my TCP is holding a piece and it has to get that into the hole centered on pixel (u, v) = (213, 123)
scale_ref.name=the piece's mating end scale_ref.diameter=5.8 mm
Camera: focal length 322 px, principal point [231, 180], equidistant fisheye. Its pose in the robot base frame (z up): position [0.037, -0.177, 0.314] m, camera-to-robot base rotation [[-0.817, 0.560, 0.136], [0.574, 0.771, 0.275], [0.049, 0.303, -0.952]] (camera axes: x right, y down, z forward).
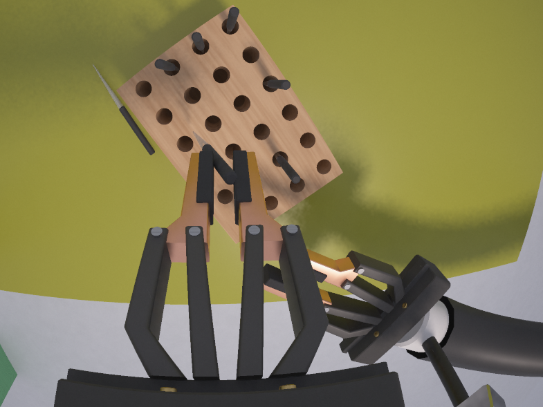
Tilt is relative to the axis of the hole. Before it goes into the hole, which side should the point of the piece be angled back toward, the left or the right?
It should be angled back toward the right.
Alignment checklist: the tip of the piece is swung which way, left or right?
left
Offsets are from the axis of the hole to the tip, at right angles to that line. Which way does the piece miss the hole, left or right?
left
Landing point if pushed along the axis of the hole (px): [194, 129]
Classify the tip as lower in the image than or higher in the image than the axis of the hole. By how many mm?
5 mm lower
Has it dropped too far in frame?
Yes
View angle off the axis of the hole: 8 deg
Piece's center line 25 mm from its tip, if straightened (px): [190, 137]
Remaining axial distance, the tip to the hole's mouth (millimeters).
Can't tell exactly when looking along the axis: probably 3 to 30 mm. A side view would settle it.
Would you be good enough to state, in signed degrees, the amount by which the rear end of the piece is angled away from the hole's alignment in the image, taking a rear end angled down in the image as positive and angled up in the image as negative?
+3°
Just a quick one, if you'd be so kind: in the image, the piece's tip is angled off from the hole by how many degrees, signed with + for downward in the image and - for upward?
-3°
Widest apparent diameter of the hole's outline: 17 px
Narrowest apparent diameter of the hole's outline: 17 px
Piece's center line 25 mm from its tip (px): [198, 138]
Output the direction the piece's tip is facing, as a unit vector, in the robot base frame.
[0.16, -0.16, -0.97]
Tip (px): [193, 131]
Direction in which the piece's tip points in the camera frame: [-0.27, -0.33, 0.90]
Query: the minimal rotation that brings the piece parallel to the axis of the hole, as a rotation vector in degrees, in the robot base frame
[9, 9, 0]
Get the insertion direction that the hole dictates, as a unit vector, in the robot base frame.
[0.00, 0.00, -1.00]
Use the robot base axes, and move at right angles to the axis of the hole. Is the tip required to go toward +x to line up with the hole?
No
